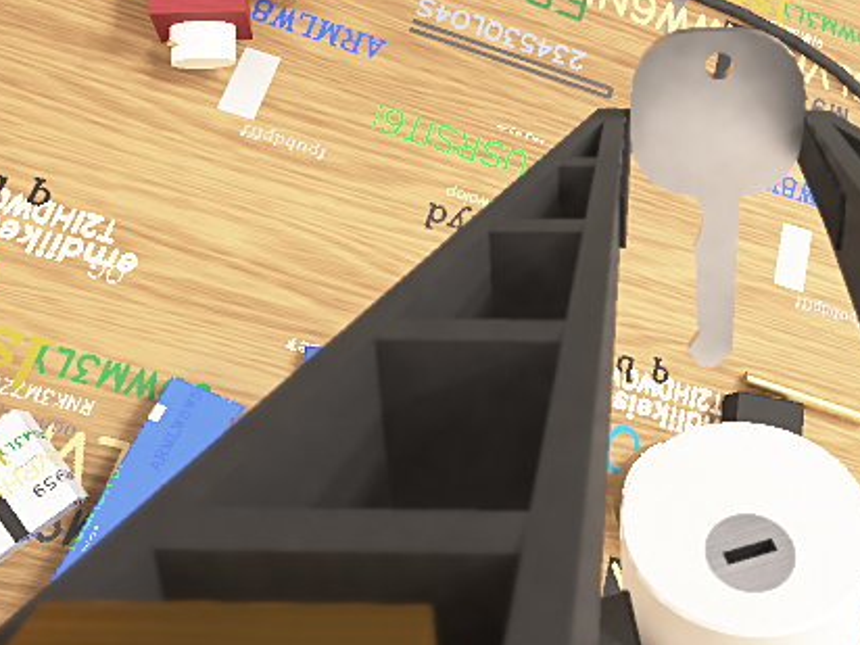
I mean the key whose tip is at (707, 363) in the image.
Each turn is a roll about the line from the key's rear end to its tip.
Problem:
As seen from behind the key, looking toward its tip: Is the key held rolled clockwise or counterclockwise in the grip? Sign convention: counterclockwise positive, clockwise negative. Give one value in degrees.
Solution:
0
